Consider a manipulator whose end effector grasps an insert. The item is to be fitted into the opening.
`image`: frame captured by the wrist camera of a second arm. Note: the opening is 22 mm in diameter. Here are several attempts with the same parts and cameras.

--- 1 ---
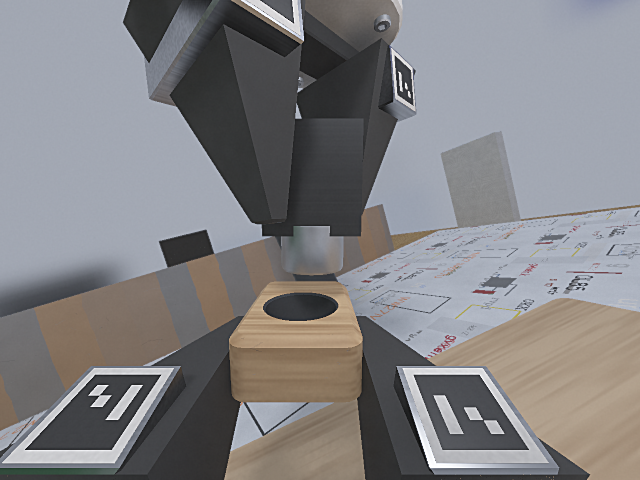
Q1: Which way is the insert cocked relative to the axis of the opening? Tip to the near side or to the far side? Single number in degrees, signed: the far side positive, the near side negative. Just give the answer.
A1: 0

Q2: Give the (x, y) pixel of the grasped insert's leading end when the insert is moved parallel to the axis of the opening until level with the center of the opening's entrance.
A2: (312, 300)

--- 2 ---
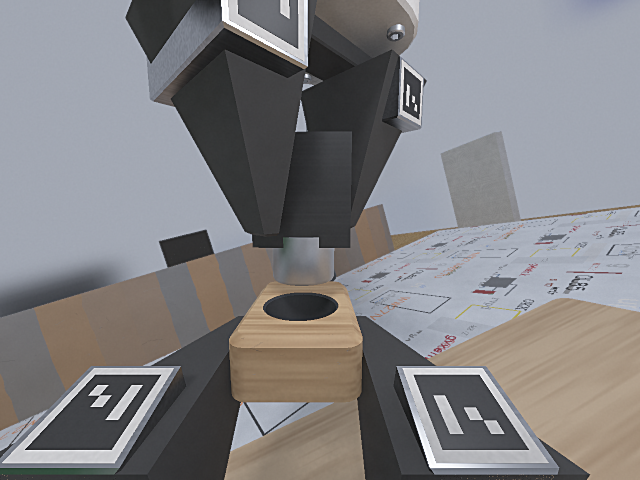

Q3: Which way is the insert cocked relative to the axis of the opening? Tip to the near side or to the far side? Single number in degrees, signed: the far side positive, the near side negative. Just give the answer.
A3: 0

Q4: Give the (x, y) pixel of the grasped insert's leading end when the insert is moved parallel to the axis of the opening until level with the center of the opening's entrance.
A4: (304, 300)

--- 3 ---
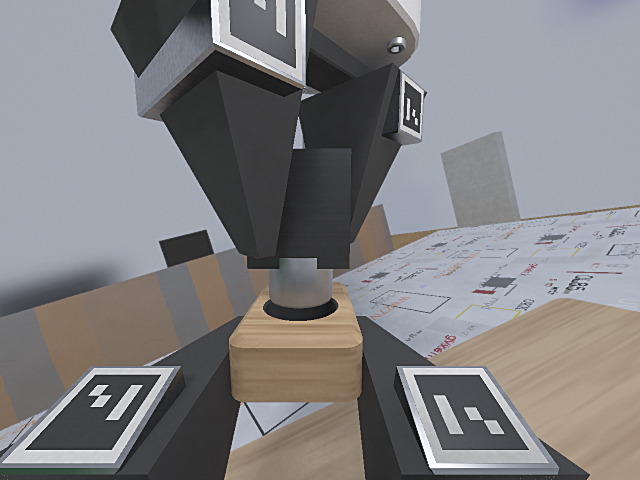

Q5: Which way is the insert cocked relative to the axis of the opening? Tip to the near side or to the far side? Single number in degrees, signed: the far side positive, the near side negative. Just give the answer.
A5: 0

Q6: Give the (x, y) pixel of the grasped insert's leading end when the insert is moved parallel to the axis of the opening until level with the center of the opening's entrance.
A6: (301, 304)

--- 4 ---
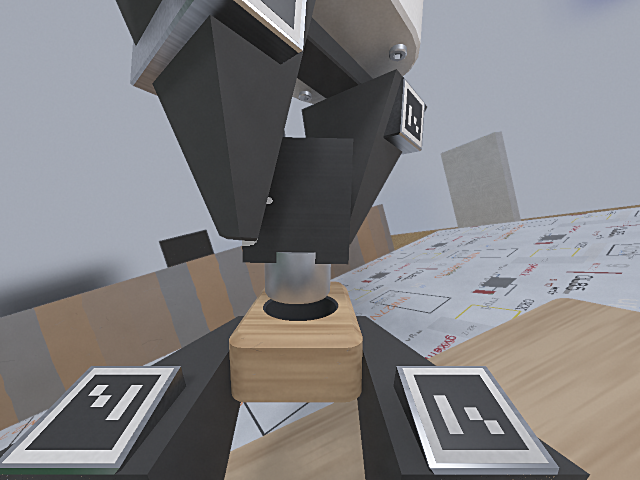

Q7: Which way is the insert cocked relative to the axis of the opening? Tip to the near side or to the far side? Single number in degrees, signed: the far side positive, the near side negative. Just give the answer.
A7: 2

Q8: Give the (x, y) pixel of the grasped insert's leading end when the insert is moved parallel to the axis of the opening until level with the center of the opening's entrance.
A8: (298, 306)

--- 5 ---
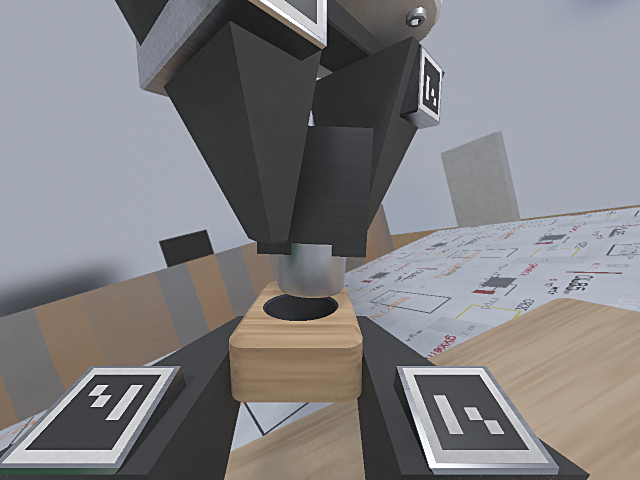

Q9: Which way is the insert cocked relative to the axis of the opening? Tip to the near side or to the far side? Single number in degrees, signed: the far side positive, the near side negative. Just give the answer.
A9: 0

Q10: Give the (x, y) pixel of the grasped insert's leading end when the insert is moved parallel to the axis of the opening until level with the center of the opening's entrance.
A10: (311, 309)
